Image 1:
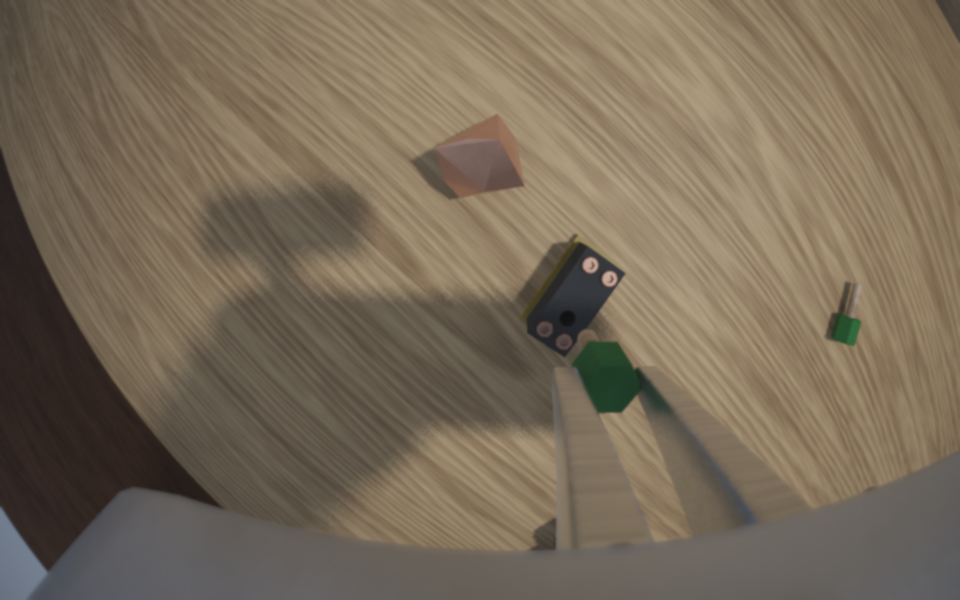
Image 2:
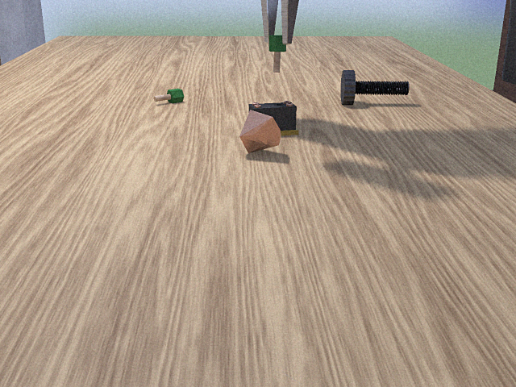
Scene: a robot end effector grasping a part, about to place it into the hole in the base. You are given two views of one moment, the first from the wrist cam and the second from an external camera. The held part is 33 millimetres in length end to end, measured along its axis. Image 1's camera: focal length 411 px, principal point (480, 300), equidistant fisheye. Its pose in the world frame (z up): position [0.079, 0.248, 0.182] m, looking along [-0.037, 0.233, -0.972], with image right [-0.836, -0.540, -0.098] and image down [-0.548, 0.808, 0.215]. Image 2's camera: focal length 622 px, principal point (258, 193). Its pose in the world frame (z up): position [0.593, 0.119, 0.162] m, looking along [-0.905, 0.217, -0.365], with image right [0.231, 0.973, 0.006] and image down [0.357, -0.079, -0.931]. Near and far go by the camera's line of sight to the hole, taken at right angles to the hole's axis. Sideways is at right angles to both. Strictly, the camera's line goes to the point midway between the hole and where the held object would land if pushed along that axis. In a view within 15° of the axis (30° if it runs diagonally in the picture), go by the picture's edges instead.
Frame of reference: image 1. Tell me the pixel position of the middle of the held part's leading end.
(586, 337)
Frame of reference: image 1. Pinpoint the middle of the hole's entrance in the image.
(567, 318)
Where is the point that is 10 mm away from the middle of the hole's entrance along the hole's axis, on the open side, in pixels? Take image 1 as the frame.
(570, 325)
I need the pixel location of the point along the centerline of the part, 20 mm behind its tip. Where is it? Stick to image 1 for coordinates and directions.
(600, 366)
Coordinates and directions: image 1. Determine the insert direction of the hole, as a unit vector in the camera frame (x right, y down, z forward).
[0.10, -0.21, 0.97]
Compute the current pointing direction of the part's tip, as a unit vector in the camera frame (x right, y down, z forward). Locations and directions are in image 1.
[0.05, -0.31, 0.95]
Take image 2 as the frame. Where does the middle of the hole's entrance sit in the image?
(279, 104)
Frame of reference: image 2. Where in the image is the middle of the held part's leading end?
(276, 72)
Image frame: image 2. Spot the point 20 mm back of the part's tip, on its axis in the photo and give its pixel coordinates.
(277, 50)
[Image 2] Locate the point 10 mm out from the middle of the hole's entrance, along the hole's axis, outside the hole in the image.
(279, 94)
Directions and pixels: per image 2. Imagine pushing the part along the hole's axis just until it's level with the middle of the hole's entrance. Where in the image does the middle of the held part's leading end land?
(275, 104)
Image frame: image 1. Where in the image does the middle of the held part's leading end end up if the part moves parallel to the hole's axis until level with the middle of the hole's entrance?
(575, 314)
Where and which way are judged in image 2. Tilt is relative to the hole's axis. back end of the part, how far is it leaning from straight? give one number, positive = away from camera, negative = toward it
+6°
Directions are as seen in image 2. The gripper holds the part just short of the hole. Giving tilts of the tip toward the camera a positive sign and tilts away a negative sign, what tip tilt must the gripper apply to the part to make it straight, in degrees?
-6°
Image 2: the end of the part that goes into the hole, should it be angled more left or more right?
right
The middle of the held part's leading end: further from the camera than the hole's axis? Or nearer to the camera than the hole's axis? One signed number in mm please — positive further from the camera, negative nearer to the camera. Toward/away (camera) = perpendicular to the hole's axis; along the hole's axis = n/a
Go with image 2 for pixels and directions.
1
